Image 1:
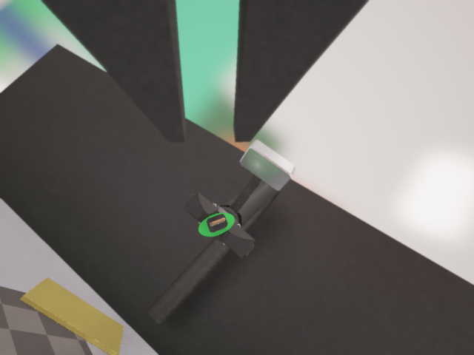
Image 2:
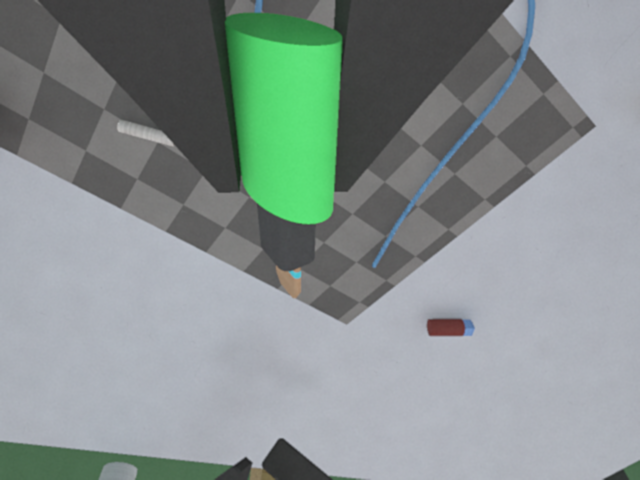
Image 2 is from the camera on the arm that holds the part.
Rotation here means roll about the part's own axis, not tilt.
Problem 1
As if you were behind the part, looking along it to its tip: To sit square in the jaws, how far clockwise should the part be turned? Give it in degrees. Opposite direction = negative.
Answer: 29
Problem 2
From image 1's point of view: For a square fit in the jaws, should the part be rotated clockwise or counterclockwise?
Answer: Counterclockwise
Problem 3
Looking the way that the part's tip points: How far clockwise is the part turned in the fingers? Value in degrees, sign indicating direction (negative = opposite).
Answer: -29
